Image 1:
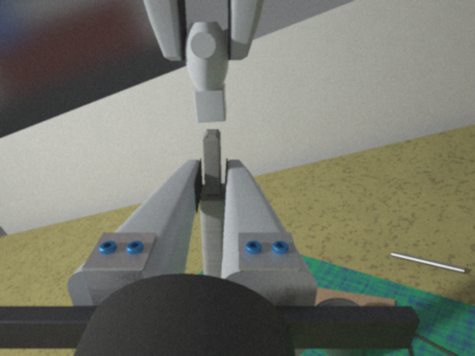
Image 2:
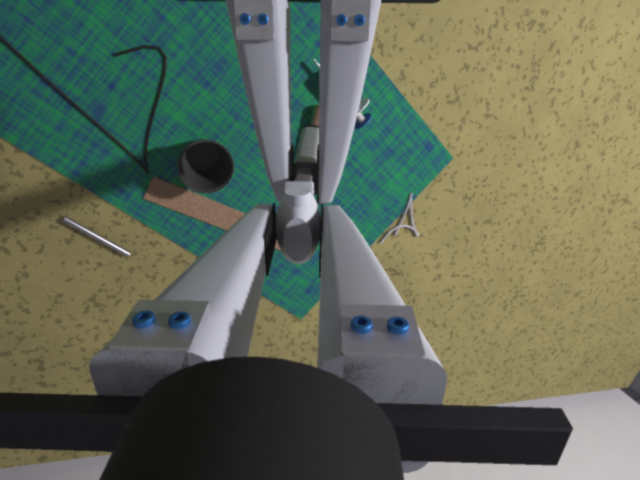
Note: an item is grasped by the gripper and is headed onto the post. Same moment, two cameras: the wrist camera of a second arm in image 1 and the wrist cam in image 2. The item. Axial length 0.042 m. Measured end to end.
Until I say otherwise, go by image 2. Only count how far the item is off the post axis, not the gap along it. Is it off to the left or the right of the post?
left

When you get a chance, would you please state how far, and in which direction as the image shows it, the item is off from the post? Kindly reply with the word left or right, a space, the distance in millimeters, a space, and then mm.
left 1.5 mm

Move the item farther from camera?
Yes

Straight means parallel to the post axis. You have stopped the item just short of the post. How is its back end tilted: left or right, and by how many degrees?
Right, 3°

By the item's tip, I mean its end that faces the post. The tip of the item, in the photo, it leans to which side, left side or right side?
left
